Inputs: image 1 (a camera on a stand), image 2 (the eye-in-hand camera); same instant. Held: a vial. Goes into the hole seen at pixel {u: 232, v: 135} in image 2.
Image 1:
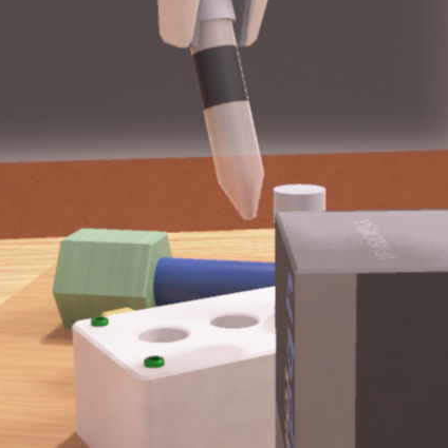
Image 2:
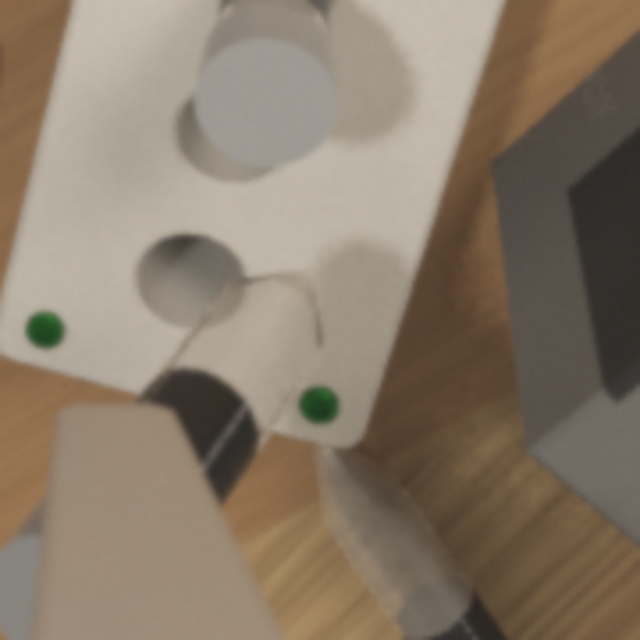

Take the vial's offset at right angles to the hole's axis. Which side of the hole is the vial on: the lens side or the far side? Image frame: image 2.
the far side
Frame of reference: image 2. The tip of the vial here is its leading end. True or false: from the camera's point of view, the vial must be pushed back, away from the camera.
False
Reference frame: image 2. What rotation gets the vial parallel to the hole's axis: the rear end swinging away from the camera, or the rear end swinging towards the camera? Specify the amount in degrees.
1° towards
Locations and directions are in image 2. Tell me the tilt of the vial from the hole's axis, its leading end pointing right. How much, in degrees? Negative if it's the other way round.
17
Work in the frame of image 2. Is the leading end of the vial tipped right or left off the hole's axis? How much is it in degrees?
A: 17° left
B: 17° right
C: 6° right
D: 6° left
B
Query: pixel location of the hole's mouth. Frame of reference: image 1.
[234, 320]
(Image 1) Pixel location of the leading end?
[249, 218]
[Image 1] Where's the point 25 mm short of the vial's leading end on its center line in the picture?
[226, 109]
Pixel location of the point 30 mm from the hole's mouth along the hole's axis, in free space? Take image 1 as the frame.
[232, 194]
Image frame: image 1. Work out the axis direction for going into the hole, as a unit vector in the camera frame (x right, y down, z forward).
[0.01, 0.99, 0.15]
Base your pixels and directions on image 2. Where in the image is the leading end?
[301, 282]
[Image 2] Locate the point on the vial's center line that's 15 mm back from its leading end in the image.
[244, 361]
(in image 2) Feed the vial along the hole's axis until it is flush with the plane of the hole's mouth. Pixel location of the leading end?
[307, 156]
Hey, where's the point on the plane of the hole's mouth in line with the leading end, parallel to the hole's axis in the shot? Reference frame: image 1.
[250, 329]
